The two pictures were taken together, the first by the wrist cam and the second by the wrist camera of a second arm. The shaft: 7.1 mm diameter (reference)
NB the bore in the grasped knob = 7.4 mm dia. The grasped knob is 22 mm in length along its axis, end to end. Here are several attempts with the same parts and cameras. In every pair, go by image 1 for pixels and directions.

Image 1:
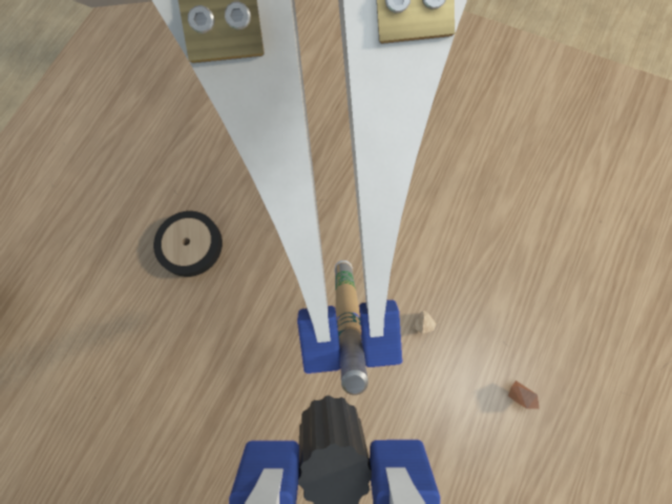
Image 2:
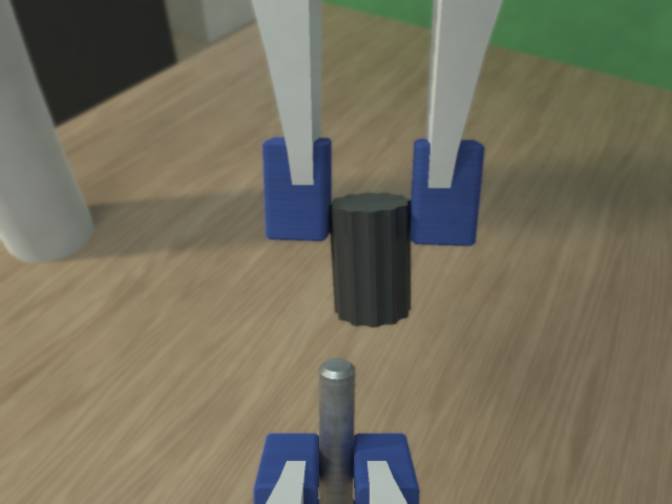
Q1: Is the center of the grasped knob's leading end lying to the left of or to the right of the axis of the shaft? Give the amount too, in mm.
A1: left, 7 mm

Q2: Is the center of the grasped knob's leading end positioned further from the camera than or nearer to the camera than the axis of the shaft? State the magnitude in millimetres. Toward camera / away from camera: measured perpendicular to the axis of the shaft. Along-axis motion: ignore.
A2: further, 6 mm

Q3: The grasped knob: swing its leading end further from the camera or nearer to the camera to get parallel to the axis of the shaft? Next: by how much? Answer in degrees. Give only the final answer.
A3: nearer, 1°

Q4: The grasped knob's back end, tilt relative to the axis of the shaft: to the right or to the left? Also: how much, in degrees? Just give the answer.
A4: right, 3°
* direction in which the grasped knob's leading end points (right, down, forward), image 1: [-0.06, -0.15, 0.99]
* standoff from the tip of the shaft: 9 mm

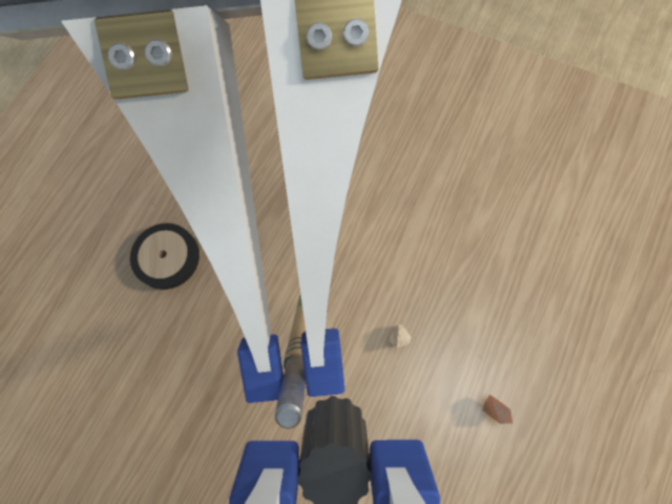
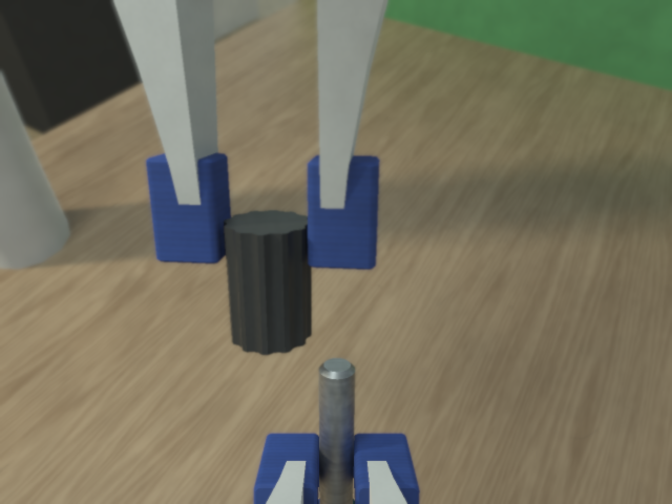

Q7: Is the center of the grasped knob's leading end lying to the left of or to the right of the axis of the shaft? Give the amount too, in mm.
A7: right, 12 mm

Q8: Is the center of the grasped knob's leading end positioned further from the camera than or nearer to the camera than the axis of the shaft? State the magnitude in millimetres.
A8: nearer, 3 mm

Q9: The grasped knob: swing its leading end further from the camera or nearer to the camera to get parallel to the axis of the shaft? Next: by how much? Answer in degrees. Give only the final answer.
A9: nearer, 2°

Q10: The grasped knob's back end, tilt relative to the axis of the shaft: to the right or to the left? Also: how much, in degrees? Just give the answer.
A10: left, 1°
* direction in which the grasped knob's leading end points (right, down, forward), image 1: [0.01, -0.14, 0.99]
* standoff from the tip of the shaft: 7 mm

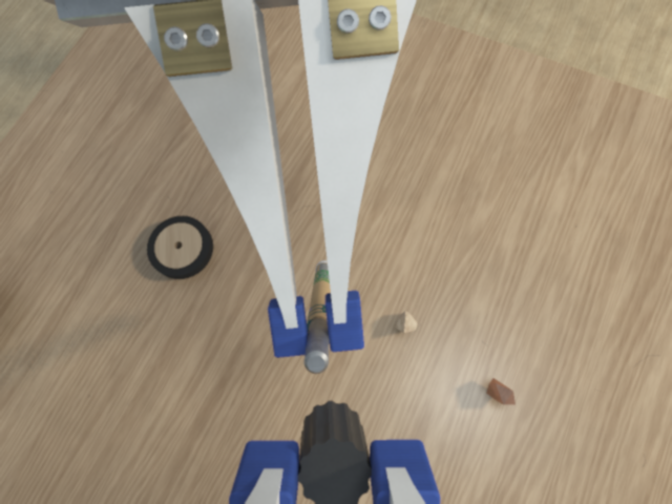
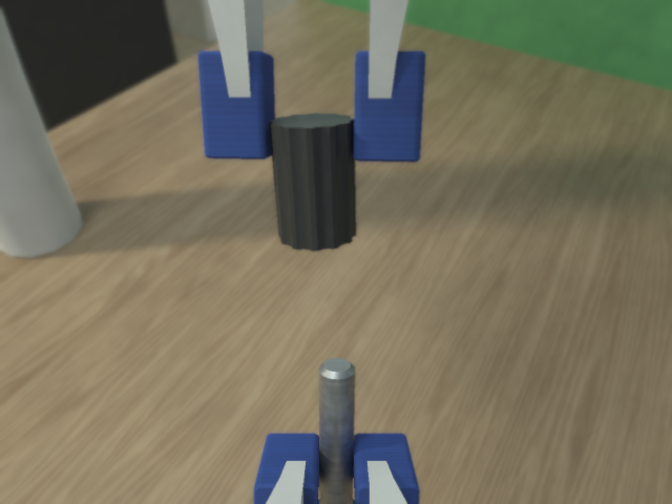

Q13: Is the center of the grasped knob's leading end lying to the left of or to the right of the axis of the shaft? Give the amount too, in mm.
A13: right, 5 mm

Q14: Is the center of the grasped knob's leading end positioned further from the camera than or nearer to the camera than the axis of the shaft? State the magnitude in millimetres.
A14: further, 7 mm

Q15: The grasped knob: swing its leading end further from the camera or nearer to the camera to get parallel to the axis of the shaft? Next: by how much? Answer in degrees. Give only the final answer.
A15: nearer, 7°

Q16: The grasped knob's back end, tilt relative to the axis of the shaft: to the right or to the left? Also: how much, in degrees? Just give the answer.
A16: right, 1°
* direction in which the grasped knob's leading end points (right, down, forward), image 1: [-0.03, -0.05, 1.00]
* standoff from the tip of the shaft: 23 mm
